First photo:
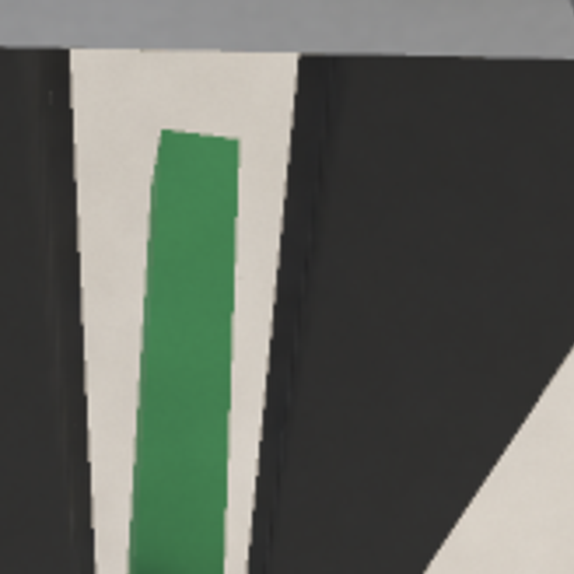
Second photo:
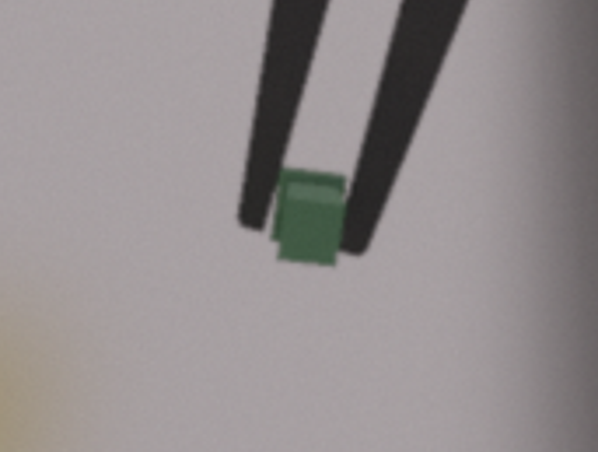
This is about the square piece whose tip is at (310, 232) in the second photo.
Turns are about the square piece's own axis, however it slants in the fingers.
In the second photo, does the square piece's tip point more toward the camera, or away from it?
Toward
